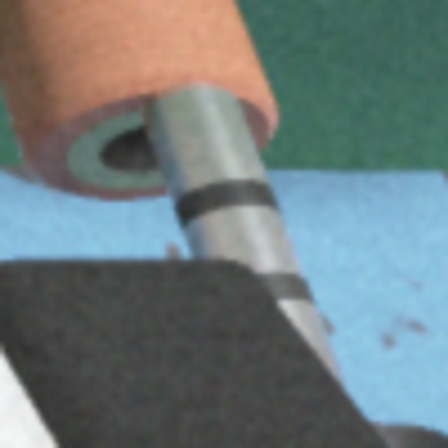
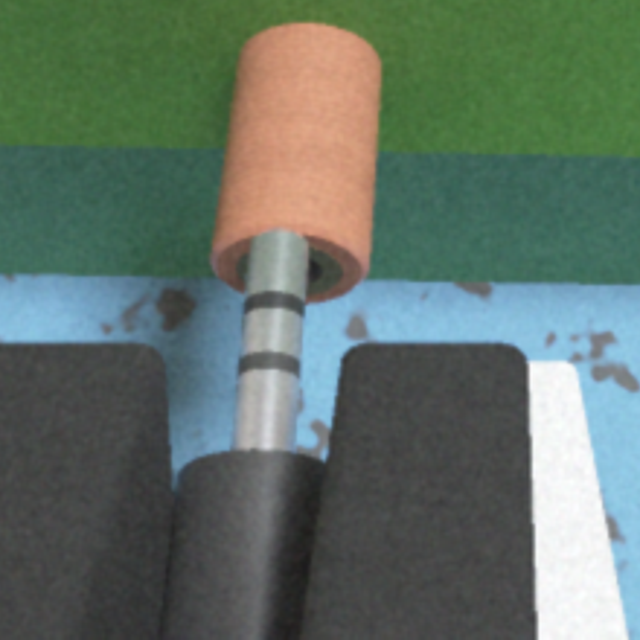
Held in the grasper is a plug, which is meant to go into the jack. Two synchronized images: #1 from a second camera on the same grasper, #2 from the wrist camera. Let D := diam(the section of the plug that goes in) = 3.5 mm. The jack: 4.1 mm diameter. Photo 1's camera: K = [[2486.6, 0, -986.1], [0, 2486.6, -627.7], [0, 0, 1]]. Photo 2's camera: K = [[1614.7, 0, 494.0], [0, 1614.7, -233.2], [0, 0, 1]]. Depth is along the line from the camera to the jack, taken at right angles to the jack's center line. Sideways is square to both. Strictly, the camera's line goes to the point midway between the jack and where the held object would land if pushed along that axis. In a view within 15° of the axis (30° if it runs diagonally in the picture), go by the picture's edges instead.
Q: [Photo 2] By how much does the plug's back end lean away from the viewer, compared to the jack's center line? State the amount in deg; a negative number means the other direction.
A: 2
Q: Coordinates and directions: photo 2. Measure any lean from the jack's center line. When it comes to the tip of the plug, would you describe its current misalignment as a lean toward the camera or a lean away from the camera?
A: Toward
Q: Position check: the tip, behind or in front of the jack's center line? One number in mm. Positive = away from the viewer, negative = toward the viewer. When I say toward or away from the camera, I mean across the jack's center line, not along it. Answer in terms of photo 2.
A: -4.2
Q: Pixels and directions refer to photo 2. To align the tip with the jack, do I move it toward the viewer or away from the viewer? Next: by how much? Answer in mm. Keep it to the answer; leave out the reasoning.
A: Away, 4.2 mm
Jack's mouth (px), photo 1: [151, 147]
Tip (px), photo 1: [184, 96]
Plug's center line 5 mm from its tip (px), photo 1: [230, 221]
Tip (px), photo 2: [279, 237]
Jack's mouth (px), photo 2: [289, 270]
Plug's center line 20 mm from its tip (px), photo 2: [250, 601]
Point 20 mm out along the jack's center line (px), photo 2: [254, 621]
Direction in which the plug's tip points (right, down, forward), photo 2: [-0.02, -0.73, 0.69]
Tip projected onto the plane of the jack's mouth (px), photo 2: [280, 234]
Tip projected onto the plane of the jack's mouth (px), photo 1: [182, 91]
